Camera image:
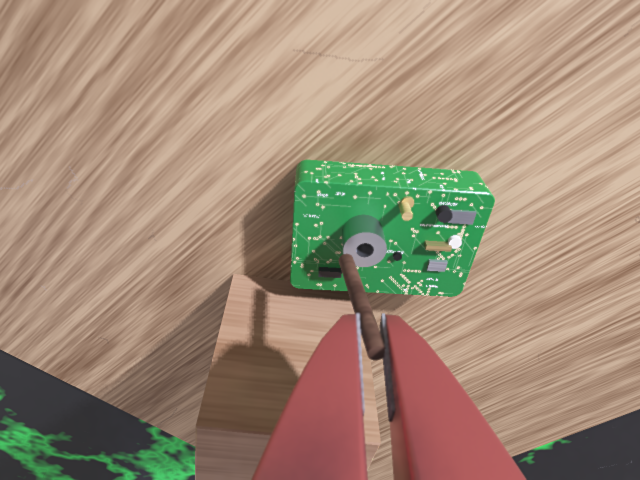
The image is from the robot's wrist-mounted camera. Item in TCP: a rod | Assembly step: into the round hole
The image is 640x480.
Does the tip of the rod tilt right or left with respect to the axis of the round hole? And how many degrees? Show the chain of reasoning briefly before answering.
Tip at (345, 259)
30 mm back along its center line: (364, 315)
If it were straight, that would be at (351, 321)
The difference has a component of 13.9 px right
At about 3.33 px/mm, that's 13.9 / 3.33 = 4.2 mm
Its tail end leans asin(4.2 / 30) = 8° that way, so its tip points left
Answer: 8° left
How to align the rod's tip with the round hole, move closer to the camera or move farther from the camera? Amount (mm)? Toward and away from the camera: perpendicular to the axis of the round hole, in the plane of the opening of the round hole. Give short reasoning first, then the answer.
Tip at (345, 259), round hole at (364, 250)
Gap along the axis ≈ 6.6 mm
Pushed straight in, it lands at (344, 248)
Its miss has a component of 3.7 px closer to the camera
Scale that way ≈ 2.14 px/mm
Offset = 3.7 / 2.14 = 1.7 mm
Answer: 1.7 mm farther
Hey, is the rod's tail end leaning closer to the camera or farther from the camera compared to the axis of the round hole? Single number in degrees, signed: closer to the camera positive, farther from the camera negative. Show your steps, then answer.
Tip at (345, 259)
30 mm back along its center line: (364, 315)
If it were straight, that would be at (351, 321)
The difference has a component of 3.8 px closer to the camera
At about 2.34 px/mm, that's 3.8 / 2.34 = 1.6 mm
Its tail end leans asin(1.6 / 30) = 3° that way, so its tip points farther from the camera
Answer: 3
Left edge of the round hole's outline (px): (356, 251)
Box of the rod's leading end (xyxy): [338, 253, 353, 265]
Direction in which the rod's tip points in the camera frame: [-0.13, -0.51, 0.85]
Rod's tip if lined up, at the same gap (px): (366, 261)
